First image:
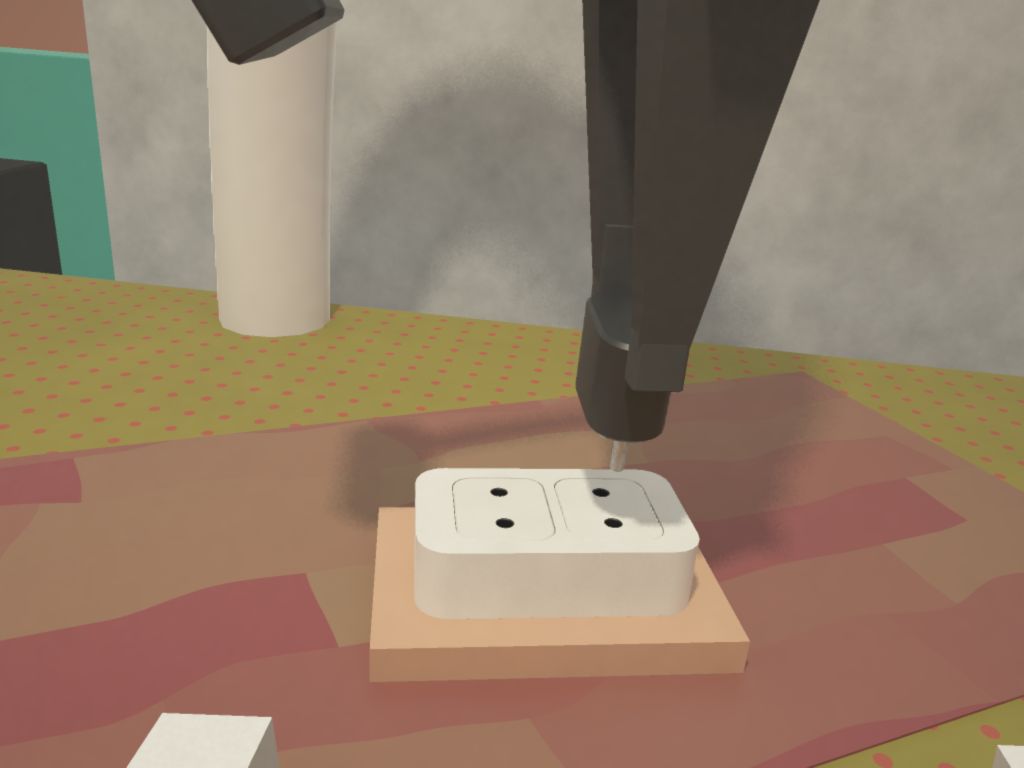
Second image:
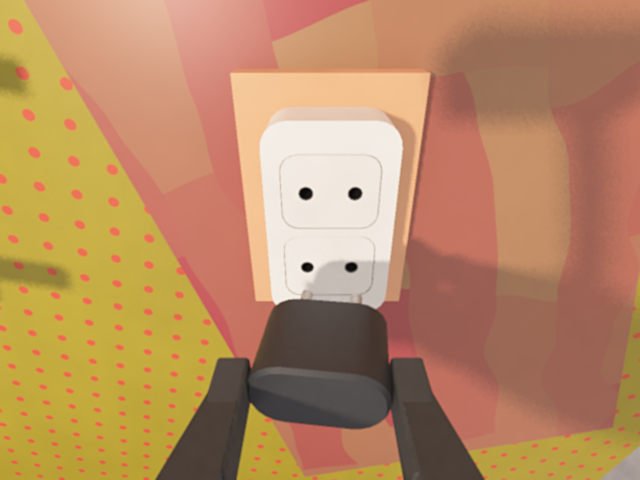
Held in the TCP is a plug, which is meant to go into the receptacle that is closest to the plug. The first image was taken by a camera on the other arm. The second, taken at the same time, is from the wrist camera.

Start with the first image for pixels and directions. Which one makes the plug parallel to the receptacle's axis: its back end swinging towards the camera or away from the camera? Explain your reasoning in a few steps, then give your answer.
Tip at (610, 451)
30 mm back along its center line: (624, 368)
If it were straight, that would be at (621, 363)
The difference has a component of 3.9 px towards the camera
At about 1.17 px/mm, that's 3.9 / 1.17 = 3.3 mm
Its back end leans asin(3.3 / 30) = 6° that way, so its tip points away from the camera
Answer: Away
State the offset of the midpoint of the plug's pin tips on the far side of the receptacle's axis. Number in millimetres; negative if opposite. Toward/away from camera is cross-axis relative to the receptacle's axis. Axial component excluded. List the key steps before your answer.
The first image: tip at (610, 451), receptacle at (607, 507)
The second image: tip at (331, 295), receptacle at (329, 267)
Let g be the gap along the axis, d the offset away from the first image's camera, and s the offset to the right in the first image
s ≈ -1.1 mm
In the first image it looks 17.5 mm out along the axis: 0.86 g + 0.5 d = 17.5
In the second image it looks 0.5 mm across the axis (right is positive): 0.95 d - 0.31 s = 0.5
Solving: g = 20.3 mm, d = 0.2 mm
Answer: 0.2
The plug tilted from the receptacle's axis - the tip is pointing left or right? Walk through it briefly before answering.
Tip at (610, 451)
30 mm back along its center line: (624, 368)
If it were straight, that would be at (621, 363)
The difference has a component of 3.2 px right
At about 3.34 px/mm, that's 3.2 / 3.34 = 1.0 mm
Its back end leans asin(1.0 / 30) = 2° that way, so its tip points left
Answer: Left
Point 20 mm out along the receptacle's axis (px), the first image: (613, 452)
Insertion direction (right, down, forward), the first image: [-0.07, 0.92, 0.38]
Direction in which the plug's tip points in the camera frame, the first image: [-0.08, 0.87, 0.49]
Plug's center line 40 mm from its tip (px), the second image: (319, 381)
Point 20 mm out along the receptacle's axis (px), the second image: (330, 297)
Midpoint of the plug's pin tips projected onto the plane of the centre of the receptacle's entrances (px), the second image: (330, 265)
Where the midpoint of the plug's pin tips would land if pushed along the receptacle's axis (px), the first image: (603, 506)
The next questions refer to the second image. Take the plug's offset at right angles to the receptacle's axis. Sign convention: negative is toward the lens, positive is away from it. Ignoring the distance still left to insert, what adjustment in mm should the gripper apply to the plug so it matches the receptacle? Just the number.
1.0
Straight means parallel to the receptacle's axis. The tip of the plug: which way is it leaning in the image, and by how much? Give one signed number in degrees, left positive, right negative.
-7°
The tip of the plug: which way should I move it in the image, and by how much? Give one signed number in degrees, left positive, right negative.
7°
